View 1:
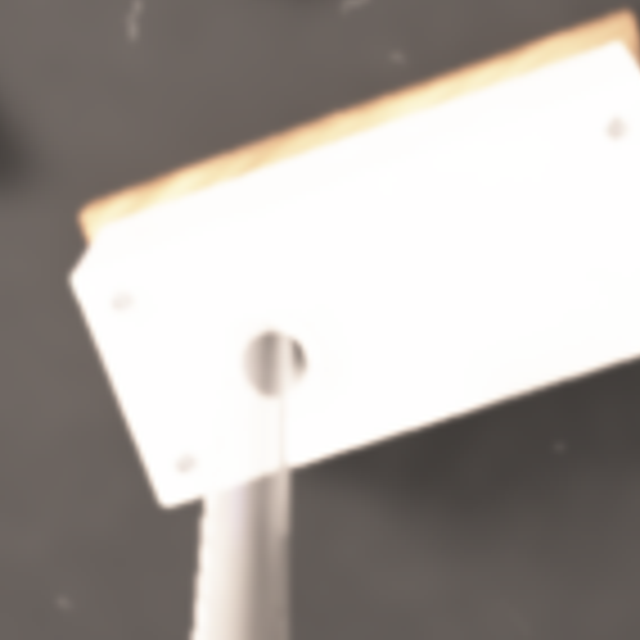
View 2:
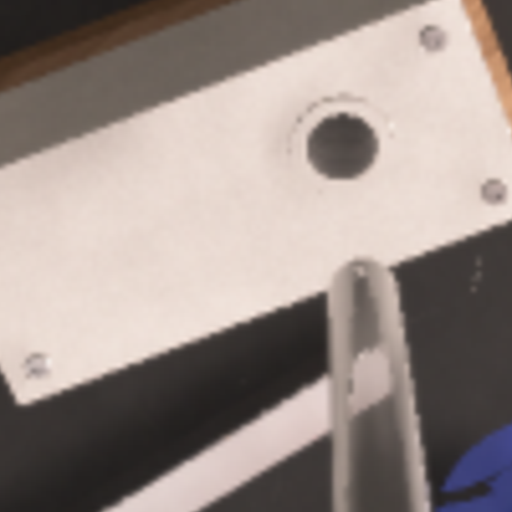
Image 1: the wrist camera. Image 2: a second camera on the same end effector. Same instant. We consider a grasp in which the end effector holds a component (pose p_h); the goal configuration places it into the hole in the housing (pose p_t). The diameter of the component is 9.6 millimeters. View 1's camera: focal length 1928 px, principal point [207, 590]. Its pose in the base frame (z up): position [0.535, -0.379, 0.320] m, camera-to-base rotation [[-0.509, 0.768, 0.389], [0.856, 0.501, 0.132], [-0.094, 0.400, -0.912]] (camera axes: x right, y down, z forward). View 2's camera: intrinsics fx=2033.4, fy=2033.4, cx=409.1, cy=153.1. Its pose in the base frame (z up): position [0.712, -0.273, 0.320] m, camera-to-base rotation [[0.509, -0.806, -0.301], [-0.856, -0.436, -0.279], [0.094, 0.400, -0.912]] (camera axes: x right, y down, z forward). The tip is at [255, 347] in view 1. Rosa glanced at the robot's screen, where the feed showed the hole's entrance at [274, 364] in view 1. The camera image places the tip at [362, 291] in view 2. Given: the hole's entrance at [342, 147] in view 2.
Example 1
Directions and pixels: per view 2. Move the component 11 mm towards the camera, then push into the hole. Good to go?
No. Swing the component's back end 13 deg away from the camera, pivoting on its tip. Then make that move, and guide it straight in.
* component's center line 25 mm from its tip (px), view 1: [250, 445]
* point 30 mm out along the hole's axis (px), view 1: [260, 430]
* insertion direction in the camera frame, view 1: [0.09, -0.40, 0.91]
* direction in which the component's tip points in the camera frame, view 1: [0.04, -0.59, 0.81]
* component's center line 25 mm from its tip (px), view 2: [367, 343]
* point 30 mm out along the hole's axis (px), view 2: [356, 234]
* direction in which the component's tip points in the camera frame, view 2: [-0.04, -0.20, 0.98]
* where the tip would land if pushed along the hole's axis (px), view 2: [350, 210]
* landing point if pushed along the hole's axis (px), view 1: [268, 295]
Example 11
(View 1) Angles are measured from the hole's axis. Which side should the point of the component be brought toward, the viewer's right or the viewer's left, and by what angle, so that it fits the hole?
The viewer's right, 5°
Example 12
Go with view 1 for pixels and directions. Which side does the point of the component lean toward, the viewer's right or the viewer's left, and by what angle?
The viewer's left, 5°
